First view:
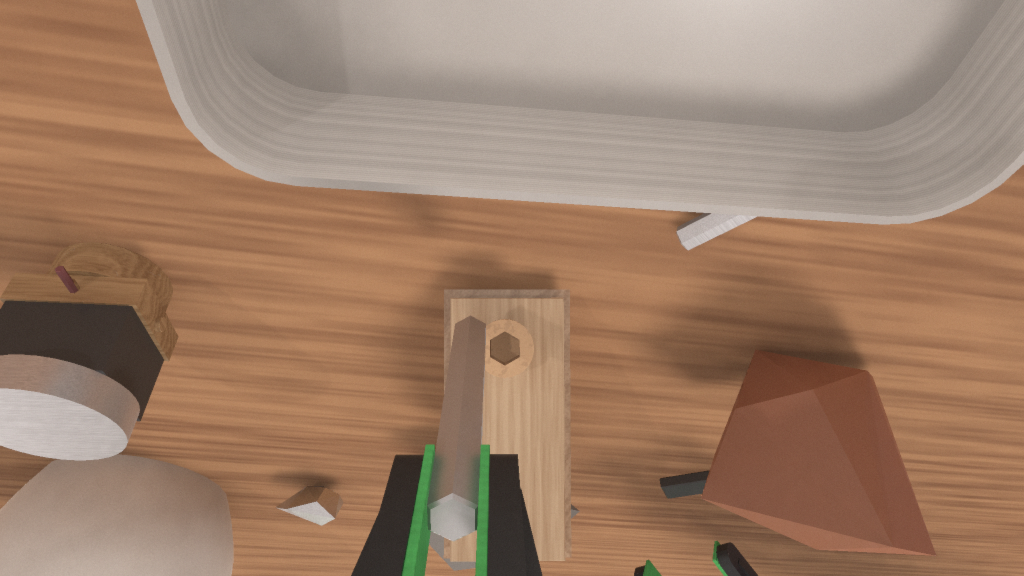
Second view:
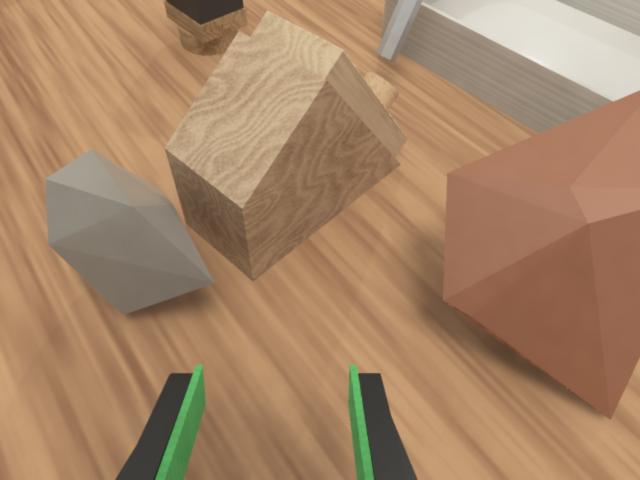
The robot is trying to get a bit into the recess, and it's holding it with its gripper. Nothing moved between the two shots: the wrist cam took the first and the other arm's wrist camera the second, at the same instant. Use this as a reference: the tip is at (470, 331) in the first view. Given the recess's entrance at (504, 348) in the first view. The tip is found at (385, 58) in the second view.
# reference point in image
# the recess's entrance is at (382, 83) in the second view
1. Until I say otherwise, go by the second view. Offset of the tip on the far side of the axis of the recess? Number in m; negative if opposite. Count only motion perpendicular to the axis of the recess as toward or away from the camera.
+0.009
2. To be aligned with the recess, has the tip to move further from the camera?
no
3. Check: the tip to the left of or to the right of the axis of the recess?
left
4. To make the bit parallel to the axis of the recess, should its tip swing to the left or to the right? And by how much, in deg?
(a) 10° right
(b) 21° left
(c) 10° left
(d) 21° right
c
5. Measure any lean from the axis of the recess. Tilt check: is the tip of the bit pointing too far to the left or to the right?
right
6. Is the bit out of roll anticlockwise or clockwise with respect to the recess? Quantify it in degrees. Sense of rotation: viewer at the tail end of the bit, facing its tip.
clockwise, 1°
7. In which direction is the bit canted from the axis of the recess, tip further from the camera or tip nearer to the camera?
further
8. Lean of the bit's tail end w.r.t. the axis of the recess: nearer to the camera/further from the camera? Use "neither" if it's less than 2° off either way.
nearer
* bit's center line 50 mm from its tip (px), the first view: (461, 433)
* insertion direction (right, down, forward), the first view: [-0.01, 0.04, 1.00]
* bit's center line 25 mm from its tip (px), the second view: (410, 1)
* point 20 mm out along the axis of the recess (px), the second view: (409, 43)
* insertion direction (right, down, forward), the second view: [-0.56, 0.82, 0.09]
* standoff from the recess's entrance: 0.012 m
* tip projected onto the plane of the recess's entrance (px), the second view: (370, 80)
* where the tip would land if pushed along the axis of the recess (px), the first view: (472, 329)
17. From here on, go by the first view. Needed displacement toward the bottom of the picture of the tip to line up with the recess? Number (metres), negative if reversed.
+0.005
